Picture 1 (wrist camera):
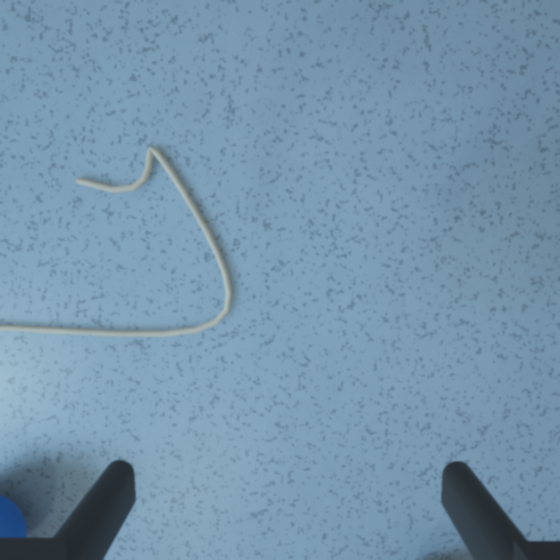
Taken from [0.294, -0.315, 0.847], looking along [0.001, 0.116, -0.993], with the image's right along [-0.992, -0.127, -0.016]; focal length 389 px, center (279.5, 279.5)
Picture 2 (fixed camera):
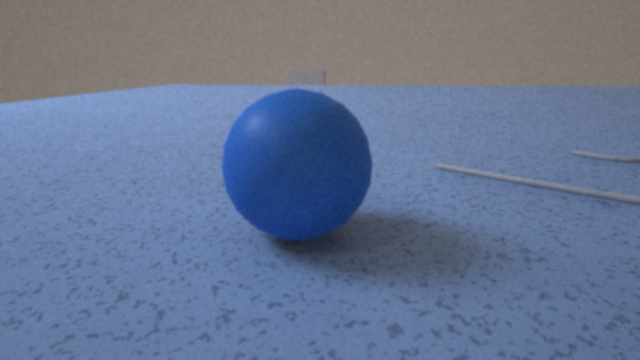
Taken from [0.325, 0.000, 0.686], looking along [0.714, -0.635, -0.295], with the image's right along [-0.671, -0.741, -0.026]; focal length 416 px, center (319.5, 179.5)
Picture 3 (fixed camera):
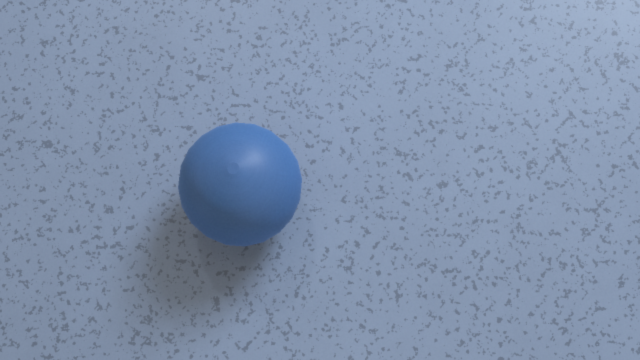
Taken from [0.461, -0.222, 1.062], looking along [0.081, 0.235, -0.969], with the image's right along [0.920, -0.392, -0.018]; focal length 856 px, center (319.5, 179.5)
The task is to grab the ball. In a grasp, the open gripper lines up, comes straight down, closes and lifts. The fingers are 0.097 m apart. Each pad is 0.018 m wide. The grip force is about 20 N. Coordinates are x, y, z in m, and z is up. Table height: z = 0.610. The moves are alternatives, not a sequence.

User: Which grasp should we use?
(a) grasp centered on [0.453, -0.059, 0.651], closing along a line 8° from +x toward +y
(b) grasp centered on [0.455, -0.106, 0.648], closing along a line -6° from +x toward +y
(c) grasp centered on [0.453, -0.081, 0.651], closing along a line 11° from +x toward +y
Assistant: (b)

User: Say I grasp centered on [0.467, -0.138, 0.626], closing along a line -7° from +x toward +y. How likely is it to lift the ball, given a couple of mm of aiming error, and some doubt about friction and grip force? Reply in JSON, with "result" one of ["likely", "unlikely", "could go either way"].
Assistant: {"result": "unlikely"}

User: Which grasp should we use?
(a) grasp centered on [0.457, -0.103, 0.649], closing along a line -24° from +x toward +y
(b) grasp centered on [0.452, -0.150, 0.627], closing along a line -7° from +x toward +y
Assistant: (a)

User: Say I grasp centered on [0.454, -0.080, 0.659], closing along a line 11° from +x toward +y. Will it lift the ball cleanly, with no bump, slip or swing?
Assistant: No.

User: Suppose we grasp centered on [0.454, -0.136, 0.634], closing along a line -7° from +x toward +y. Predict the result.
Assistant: A finger catches its edge, and pushes it aside.
